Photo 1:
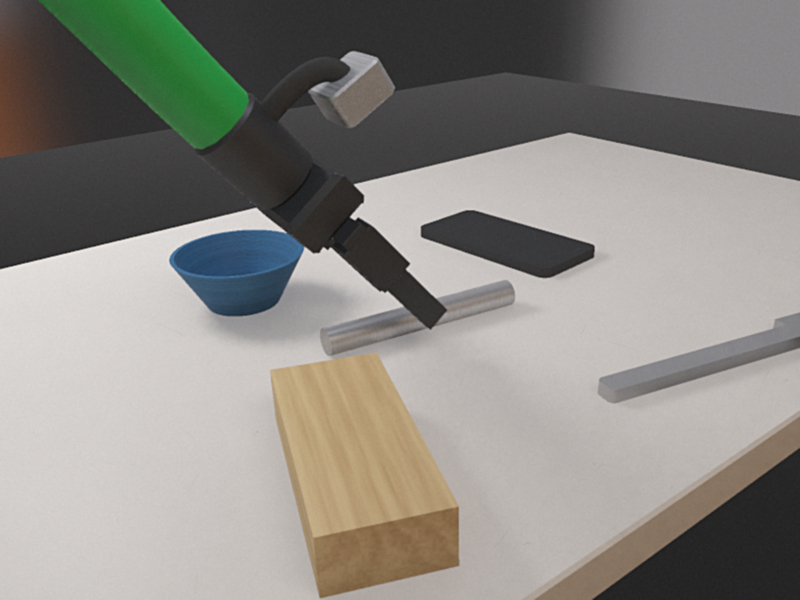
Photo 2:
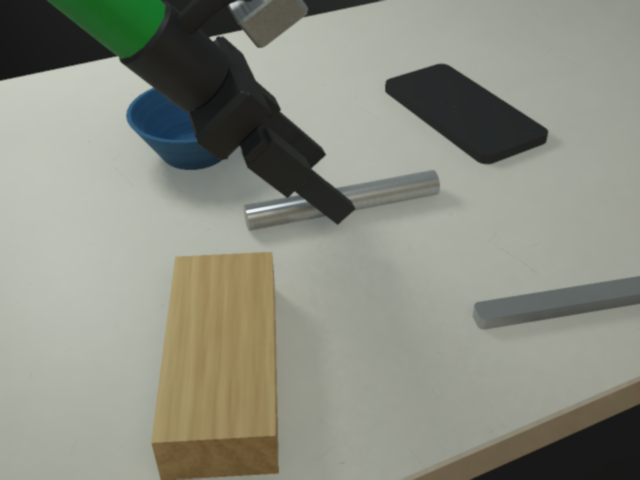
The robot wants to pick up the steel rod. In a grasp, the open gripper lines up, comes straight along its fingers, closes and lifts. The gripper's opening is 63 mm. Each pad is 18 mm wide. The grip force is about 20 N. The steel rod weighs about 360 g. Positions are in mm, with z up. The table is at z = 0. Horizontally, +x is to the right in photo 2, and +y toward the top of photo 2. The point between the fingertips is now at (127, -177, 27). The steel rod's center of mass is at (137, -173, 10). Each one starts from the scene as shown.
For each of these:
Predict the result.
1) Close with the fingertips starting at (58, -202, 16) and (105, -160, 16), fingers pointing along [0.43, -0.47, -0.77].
It slips out of the fingers as they lift.
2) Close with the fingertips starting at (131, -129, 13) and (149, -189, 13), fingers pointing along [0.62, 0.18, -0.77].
It's held firmly, and lifts cleanly.
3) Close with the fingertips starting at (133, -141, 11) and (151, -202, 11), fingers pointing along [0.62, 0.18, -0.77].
It's held firmly, and lifts cleanly.
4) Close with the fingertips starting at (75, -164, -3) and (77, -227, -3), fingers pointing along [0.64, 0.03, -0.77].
A finger hits the table on the way in.
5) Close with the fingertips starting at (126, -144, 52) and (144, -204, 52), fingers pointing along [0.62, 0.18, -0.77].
The fingers miss it, and close on air.
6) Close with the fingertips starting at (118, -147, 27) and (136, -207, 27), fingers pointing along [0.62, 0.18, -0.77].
The fingers miss it, and close on air.
